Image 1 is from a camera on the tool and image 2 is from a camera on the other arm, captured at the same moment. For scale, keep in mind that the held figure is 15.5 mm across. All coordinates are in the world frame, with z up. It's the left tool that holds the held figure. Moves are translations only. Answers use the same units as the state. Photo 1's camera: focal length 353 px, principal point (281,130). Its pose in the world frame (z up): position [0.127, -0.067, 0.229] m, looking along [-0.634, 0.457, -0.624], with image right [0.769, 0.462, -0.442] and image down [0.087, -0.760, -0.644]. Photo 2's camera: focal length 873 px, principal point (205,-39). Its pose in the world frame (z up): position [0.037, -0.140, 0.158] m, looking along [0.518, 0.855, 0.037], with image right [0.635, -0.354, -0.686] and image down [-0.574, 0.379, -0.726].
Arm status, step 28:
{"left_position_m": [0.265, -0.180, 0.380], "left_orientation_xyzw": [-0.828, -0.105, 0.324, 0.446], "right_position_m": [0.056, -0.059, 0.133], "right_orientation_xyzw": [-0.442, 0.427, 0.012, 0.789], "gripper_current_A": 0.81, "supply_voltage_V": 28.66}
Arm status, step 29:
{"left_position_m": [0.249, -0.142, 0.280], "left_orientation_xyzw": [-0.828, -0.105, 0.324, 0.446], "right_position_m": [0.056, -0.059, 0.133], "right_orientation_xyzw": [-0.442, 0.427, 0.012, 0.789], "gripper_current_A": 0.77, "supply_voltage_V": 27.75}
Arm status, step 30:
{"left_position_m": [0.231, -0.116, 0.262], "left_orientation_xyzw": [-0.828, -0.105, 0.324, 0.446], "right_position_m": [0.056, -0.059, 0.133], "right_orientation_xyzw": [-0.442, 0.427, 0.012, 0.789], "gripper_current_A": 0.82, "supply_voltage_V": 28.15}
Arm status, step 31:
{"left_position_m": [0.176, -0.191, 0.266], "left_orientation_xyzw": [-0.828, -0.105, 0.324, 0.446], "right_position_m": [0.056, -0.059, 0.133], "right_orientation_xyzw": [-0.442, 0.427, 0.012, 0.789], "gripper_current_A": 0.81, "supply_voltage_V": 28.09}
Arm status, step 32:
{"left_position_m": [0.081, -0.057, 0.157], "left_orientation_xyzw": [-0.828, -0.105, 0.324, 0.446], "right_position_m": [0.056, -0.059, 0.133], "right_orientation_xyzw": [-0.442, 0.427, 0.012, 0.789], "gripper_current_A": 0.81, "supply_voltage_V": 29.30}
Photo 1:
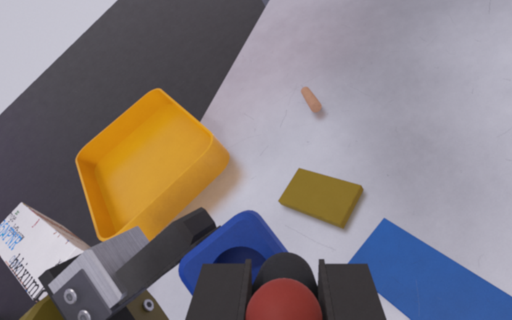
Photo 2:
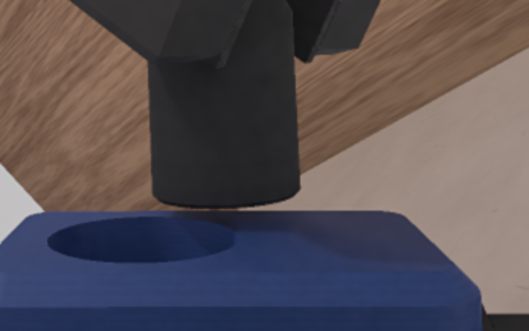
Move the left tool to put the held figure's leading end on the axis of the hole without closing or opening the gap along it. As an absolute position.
[0.071, -0.063, 0.163]
